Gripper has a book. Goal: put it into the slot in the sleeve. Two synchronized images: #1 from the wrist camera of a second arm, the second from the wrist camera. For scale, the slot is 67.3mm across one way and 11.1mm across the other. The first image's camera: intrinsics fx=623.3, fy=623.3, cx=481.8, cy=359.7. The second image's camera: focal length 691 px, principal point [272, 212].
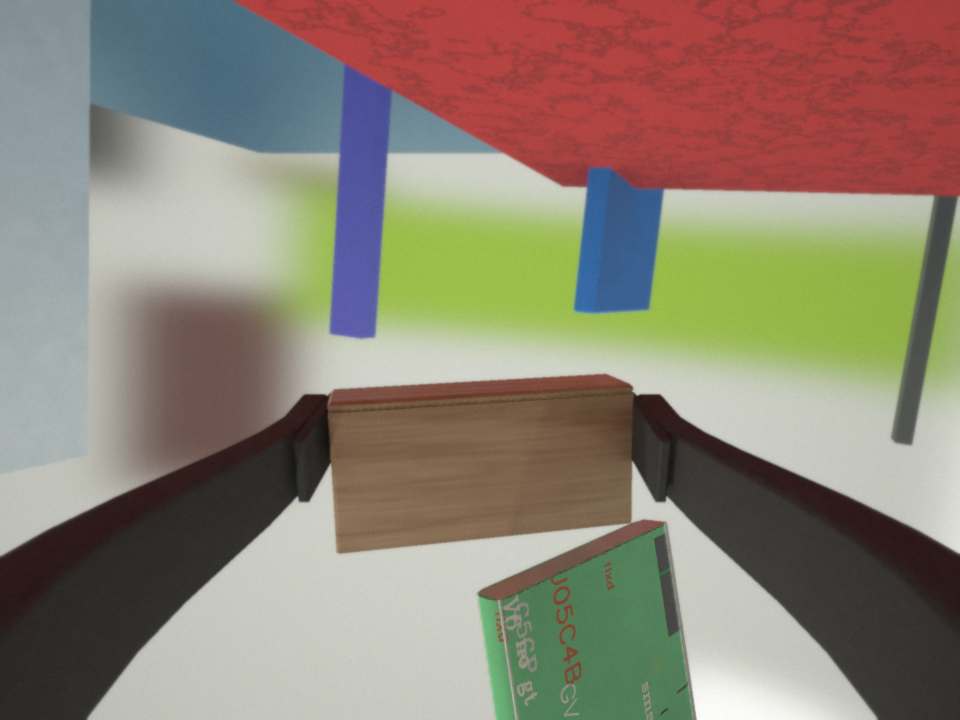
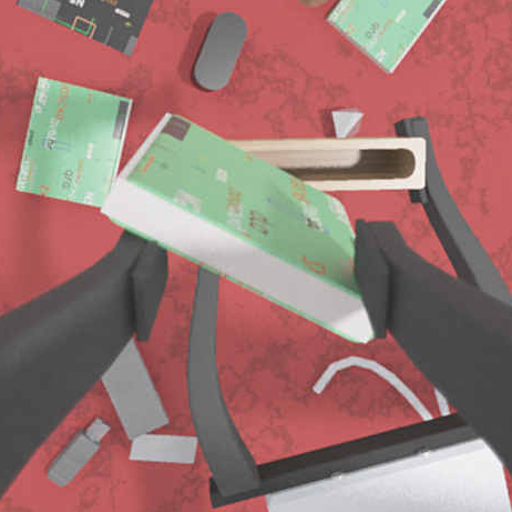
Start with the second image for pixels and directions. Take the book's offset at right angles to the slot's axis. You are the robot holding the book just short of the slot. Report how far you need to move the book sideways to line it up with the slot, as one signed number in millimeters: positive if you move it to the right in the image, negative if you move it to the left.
+25.5 mm
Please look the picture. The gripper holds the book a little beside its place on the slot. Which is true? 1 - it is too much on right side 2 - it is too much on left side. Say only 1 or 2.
2
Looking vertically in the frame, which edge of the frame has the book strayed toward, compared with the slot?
The bottom edge
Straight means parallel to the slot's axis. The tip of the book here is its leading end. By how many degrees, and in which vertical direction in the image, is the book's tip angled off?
10.3° up
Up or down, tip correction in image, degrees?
Down 10.3°
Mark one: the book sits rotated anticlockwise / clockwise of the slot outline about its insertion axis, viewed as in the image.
clockwise
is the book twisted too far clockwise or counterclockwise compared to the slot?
clockwise
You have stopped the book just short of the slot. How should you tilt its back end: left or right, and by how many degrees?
Right, 5.2°
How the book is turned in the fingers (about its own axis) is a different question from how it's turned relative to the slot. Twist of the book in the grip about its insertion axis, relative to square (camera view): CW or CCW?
CW
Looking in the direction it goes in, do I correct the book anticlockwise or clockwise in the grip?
anticlockwise
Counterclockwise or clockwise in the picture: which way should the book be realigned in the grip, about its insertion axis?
counterclockwise
